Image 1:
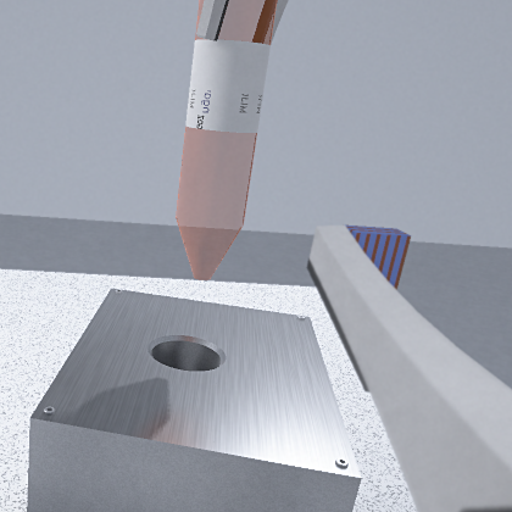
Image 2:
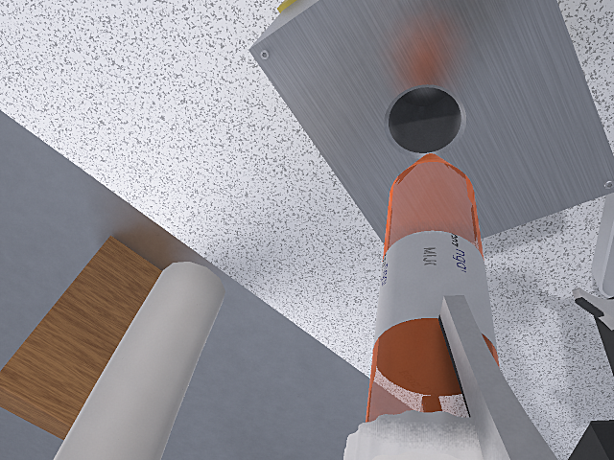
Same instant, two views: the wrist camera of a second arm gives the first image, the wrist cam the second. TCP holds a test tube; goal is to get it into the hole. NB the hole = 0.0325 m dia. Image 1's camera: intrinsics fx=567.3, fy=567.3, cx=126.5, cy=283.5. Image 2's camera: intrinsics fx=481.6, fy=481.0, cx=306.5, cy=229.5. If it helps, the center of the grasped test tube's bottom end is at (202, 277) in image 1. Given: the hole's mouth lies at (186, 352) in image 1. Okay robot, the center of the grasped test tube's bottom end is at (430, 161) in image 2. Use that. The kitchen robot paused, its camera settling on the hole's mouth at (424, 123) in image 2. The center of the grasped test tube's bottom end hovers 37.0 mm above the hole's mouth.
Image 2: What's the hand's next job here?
Shift the test tube 2 mm left. Then push it straight in.
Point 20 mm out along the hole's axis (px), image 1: (192, 312)
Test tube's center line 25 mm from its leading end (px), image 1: (209, 222)
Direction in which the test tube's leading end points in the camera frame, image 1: [-0.08, 0.94, 0.33]
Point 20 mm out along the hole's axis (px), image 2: (424, 144)
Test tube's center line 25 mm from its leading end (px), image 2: (430, 196)
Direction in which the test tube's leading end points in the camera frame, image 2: [0.19, -0.60, 0.77]
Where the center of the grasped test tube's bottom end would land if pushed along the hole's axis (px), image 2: (428, 121)
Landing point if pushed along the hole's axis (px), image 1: (191, 352)

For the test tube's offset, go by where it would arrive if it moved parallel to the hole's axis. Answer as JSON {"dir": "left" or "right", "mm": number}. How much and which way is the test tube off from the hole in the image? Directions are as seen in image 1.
{"dir": "right", "mm": 2}

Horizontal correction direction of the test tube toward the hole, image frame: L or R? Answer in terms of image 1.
L
